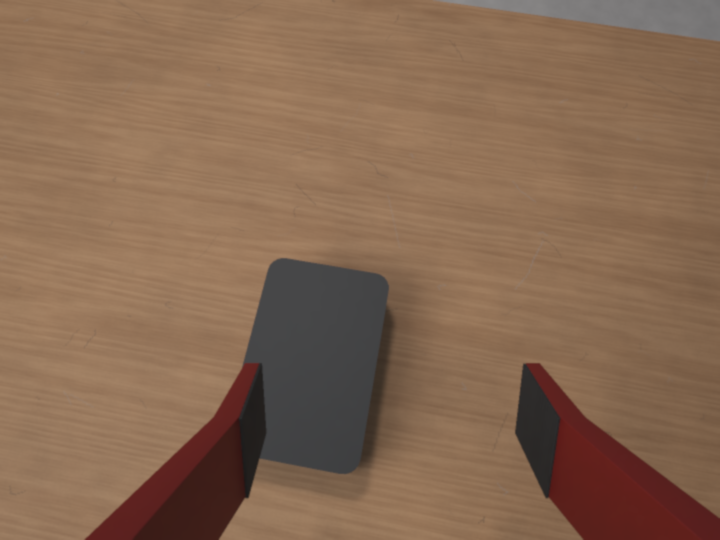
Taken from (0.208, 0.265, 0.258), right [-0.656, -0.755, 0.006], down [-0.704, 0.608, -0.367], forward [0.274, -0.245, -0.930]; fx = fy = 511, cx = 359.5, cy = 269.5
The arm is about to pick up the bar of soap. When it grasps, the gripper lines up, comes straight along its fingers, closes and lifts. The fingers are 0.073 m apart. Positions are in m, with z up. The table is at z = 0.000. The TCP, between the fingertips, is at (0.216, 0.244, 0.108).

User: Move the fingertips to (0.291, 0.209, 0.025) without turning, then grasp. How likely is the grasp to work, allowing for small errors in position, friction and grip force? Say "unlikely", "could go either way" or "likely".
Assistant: likely

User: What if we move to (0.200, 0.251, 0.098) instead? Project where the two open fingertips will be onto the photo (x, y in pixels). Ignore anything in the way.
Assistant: (285, 459) and (533, 459)

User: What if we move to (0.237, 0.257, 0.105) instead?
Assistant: (188, 374) and (434, 374)

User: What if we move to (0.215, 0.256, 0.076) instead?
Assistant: (253, 435) and (468, 435)
